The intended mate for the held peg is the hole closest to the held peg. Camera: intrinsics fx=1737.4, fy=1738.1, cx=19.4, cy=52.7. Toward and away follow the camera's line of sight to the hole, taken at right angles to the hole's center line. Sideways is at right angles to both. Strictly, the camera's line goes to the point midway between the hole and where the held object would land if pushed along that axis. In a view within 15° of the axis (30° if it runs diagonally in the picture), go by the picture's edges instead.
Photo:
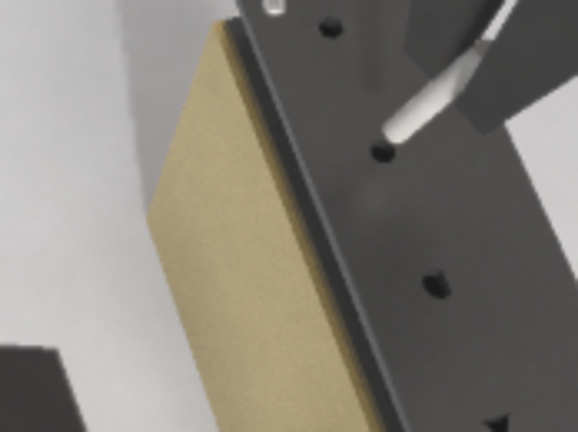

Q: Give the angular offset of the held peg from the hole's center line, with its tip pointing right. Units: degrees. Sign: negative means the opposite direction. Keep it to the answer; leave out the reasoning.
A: -10.7
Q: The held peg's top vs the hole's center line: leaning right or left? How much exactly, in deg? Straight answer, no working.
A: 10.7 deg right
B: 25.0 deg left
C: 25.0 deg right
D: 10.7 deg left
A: A
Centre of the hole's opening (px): (382, 150)
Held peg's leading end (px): (395, 131)
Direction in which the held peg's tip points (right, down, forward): [-0.27, 0.43, 0.86]
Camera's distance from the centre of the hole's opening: 32.6 cm
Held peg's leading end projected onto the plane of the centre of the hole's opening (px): (383, 150)
